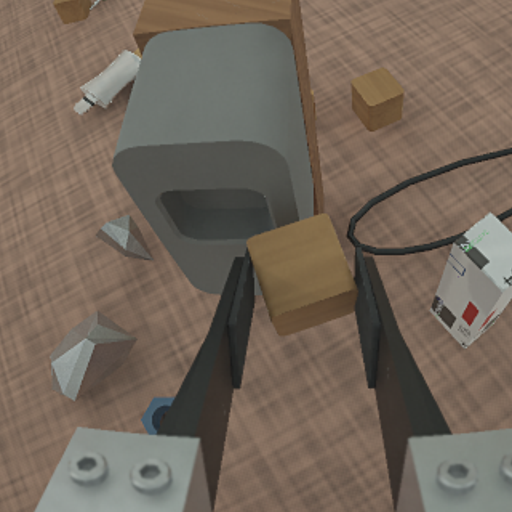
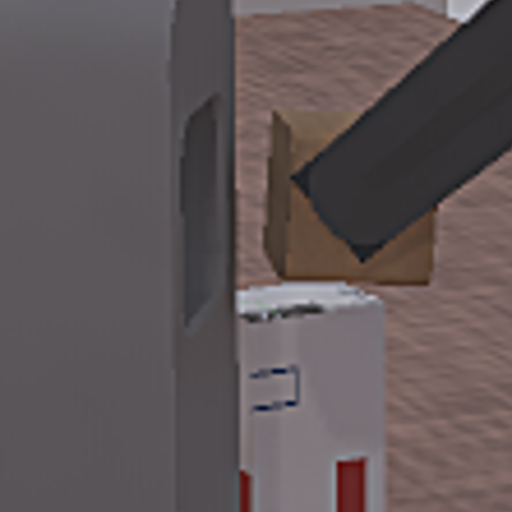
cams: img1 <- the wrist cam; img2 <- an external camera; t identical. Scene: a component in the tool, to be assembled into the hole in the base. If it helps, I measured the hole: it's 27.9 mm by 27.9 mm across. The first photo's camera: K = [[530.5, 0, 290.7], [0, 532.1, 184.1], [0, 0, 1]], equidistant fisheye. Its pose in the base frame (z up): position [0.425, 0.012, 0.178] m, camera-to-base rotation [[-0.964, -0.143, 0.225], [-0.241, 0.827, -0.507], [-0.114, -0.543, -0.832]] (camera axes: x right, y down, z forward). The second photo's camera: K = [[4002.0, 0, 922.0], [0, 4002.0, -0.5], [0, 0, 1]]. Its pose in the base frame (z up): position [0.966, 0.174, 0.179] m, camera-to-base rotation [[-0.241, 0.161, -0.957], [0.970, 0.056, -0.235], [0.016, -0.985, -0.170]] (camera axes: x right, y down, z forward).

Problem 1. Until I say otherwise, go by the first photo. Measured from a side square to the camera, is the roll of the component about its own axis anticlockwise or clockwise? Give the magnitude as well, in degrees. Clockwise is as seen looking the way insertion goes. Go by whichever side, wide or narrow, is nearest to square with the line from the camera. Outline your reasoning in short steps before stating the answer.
Across its leading end, its midline runs from [251, 255] to [329, 229]
Square to the camera, that would run from [252, 255] to [329, 228]
So it's rolled about 2° clockwise
Answer: Clockwise, 2 deg
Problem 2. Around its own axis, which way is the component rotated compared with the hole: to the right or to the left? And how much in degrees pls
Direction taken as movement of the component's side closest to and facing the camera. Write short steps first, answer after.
Across its leading end, its midline runs from [251, 255] to [329, 229]
Matched to the hole, that would run from [251, 255] to [329, 228]
So it's rolled about 1° to the right
Answer: Right, 1 deg
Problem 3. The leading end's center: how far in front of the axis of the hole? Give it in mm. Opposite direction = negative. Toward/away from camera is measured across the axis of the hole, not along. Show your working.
The first photo: leading end at [291, 242], hole at [218, 219]
The second photo: leading end at [278, 194], hole at [204, 212]
Let g be the gap along the axis, d the offset away from the first photo's camera, and s the offset to the right in the first photo
s ≈ 19.5 mm
In the first photo it looks 3.7 mm out along the axis: 0.88 g + 0.48 d - 0.04 s = 3.7
In the second photo it looks -2.7 mm across the axis (down is positive): 1.0 d - 0.02 s = -2.7
Solving: g = 6.4 mm, d = -2.3 mm
Answer: 2.3
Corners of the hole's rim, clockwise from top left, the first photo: [153, 193], [261, 189], [277, 242], [184, 243]
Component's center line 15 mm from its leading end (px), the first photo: [309, 294]
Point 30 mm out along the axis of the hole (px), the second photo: [424, 217]
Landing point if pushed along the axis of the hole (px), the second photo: [233, 193]
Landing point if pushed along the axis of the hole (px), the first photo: [291, 220]
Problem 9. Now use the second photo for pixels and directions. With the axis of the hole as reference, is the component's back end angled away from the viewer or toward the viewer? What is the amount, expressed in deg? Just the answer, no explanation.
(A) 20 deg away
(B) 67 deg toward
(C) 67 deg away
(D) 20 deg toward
A
